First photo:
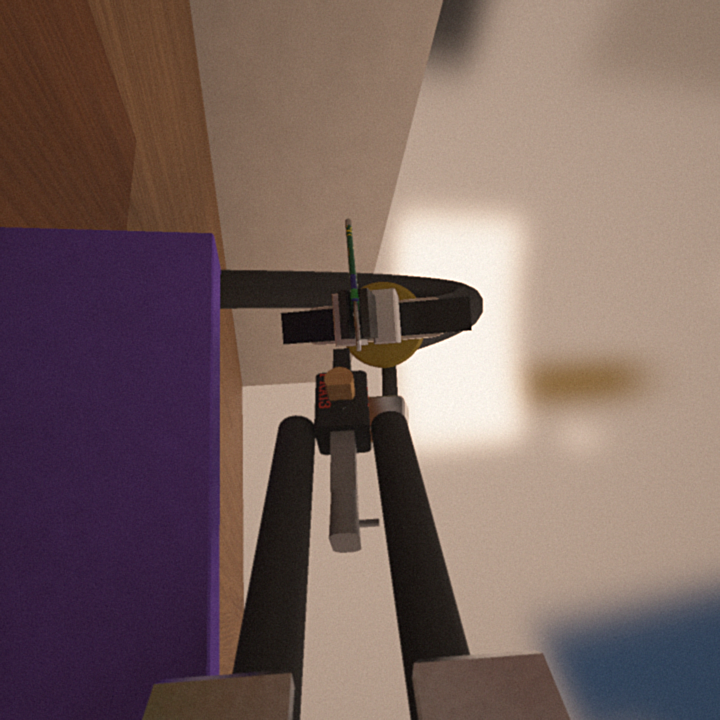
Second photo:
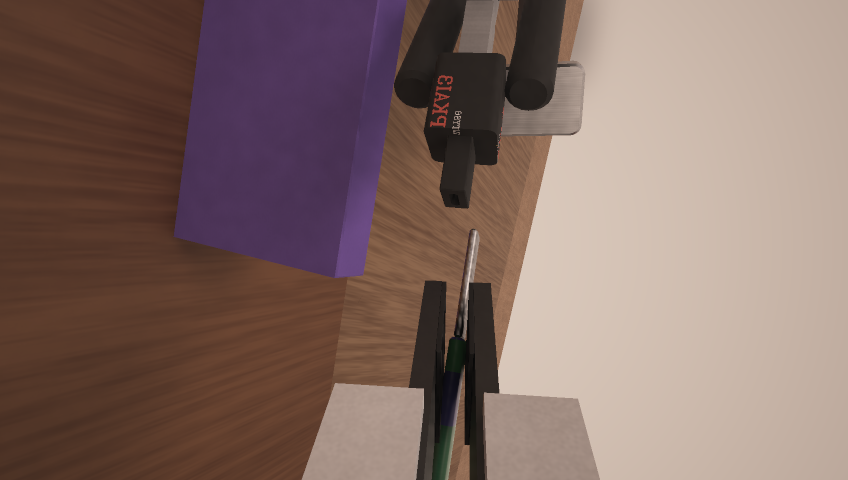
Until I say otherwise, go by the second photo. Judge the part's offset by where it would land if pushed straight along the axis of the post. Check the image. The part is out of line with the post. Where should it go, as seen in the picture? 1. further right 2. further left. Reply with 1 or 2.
1
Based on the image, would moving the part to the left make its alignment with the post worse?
Yes
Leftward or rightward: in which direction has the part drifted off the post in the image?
Leftward
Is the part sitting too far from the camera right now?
Yes
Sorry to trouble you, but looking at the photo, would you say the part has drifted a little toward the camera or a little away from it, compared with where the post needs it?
away
